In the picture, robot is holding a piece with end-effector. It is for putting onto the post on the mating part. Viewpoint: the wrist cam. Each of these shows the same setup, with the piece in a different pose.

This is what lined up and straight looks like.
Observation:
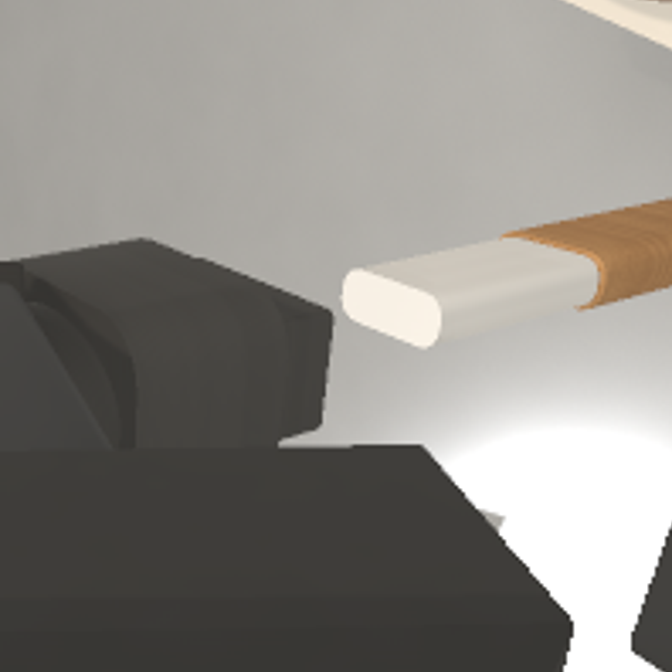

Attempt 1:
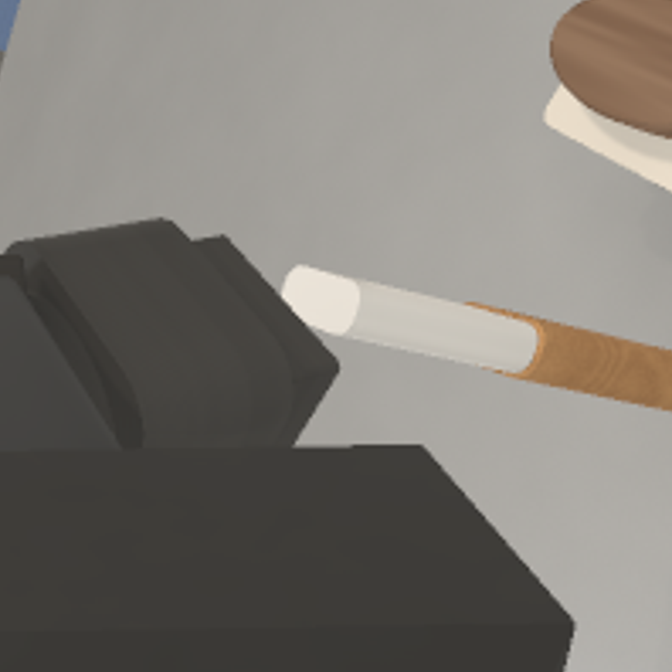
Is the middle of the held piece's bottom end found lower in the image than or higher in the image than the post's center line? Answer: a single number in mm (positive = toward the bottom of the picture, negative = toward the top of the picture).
8.0
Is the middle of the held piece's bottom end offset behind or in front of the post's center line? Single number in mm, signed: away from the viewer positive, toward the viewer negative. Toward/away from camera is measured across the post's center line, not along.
-11.1
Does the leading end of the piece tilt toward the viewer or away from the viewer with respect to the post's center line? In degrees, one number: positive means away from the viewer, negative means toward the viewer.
8
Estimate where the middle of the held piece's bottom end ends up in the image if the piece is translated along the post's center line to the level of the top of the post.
[351, 358]

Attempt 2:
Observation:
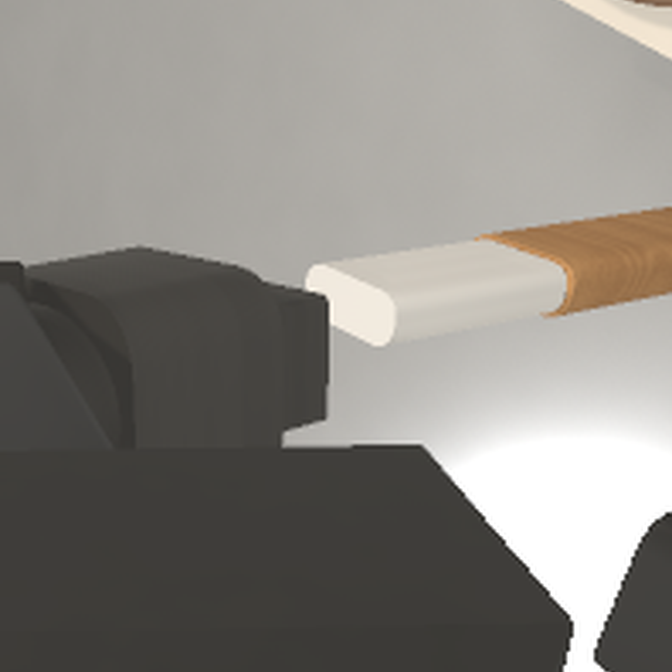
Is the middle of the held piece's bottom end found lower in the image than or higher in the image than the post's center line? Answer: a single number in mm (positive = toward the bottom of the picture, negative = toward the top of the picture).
2.8
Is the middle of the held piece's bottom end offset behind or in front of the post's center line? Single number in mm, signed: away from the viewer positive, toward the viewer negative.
-2.5
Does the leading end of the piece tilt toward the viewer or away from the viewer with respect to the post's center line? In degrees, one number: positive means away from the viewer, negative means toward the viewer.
2
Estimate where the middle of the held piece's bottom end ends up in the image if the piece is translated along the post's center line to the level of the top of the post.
[362, 319]

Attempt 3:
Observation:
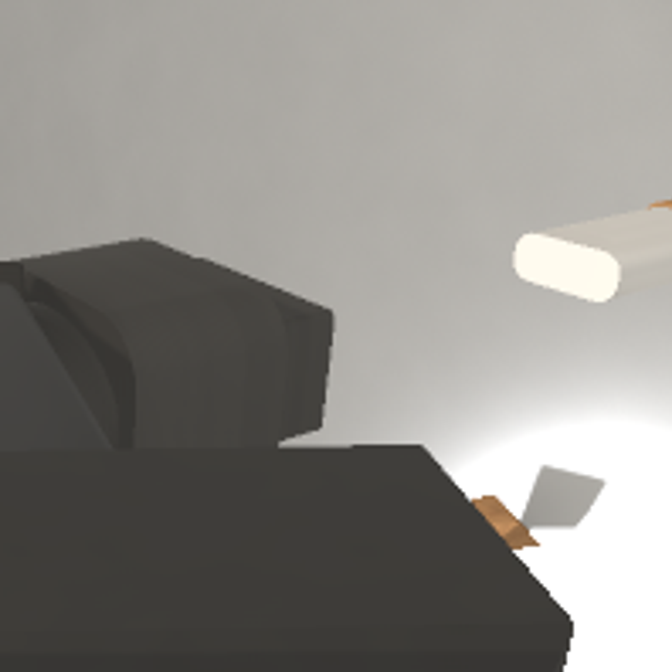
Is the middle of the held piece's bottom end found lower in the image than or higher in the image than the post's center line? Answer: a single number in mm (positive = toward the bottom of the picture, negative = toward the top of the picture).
0.1
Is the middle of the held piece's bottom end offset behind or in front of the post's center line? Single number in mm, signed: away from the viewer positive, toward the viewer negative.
0.1
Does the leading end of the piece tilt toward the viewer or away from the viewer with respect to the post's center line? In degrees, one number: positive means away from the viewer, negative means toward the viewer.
0
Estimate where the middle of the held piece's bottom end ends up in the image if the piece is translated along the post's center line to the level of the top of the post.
[564, 267]

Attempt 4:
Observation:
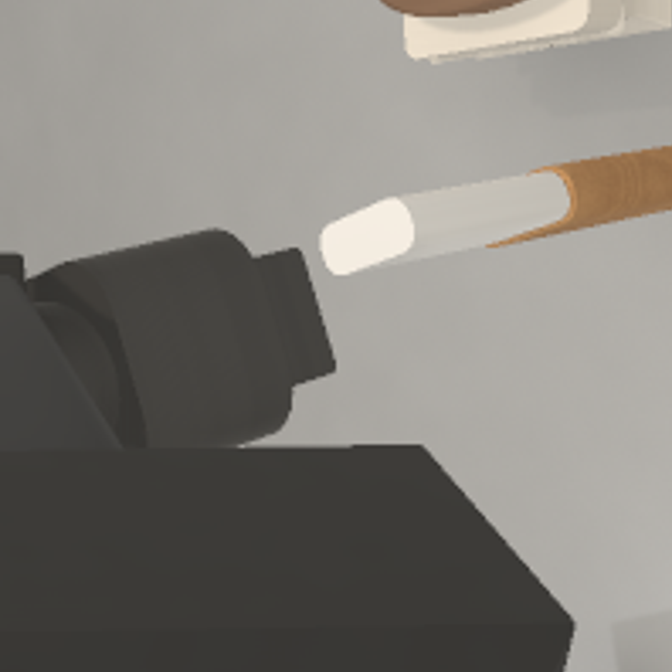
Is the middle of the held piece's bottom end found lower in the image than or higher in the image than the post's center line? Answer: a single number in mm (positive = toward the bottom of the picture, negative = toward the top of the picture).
9.8
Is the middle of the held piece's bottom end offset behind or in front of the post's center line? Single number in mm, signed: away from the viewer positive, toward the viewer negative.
-1.8
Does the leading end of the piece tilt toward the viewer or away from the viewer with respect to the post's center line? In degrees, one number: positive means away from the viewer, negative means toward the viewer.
0
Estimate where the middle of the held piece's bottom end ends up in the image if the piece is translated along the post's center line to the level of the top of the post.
[386, 296]

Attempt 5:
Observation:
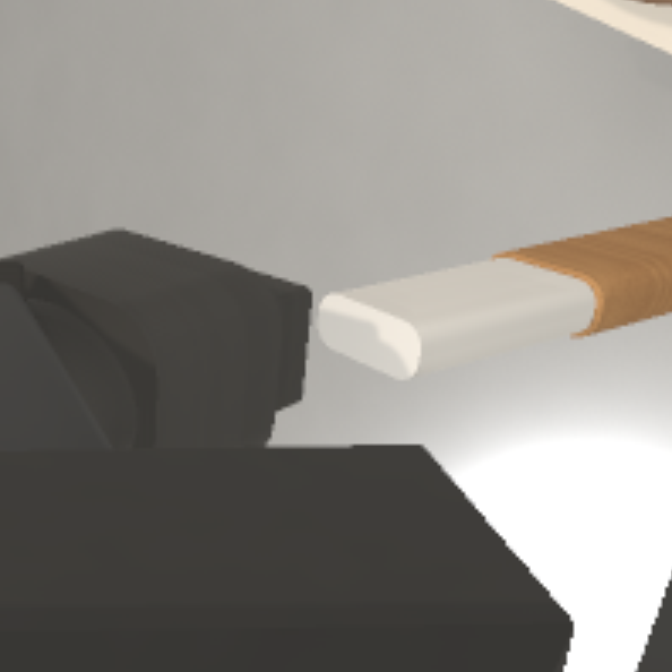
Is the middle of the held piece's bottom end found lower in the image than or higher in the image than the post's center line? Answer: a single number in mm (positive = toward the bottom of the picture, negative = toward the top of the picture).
-6.7
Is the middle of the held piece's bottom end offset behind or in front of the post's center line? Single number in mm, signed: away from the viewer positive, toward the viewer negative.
11.7
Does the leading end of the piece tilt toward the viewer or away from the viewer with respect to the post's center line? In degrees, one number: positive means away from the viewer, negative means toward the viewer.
9
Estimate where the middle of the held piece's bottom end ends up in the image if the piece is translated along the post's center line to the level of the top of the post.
[301, 304]

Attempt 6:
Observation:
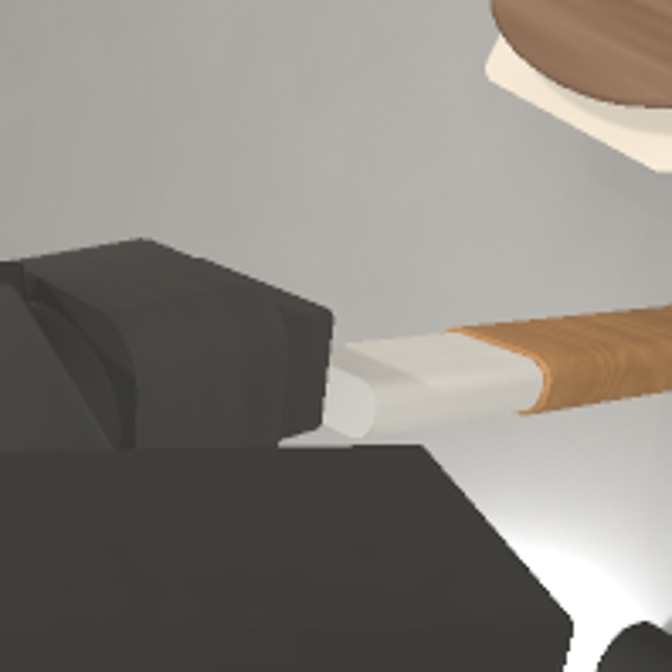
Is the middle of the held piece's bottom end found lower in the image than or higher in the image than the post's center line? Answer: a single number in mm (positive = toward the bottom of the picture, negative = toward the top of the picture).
-8.9
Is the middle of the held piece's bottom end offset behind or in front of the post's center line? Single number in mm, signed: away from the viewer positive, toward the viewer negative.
2.9
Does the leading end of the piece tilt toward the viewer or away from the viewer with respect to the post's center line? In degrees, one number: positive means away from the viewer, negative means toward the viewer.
-3
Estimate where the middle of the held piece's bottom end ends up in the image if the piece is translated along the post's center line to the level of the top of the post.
[299, 334]

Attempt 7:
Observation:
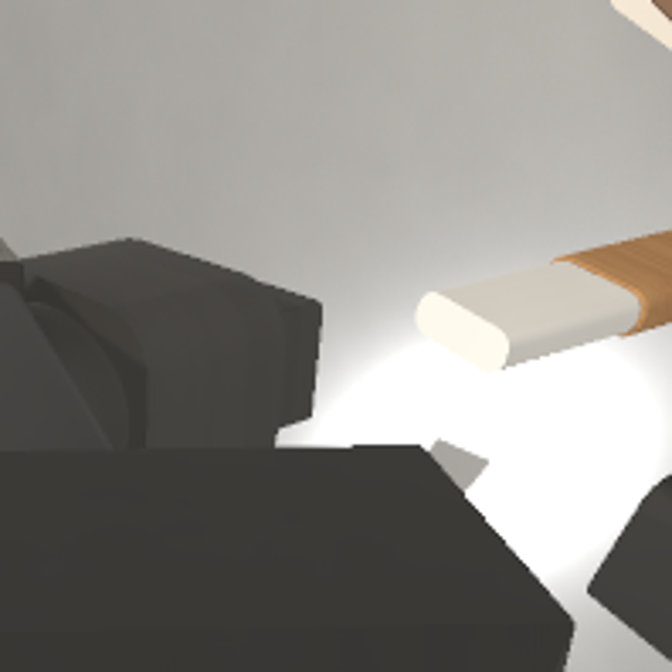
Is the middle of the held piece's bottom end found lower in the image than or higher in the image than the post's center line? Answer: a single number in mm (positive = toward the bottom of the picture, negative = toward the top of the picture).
-8.5
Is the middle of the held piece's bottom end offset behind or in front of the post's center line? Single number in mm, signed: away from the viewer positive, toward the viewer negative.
-8.4
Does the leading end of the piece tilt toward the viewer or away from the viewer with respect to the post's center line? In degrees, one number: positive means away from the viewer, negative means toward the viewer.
4
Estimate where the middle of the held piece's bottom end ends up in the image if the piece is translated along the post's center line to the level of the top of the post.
[485, 275]
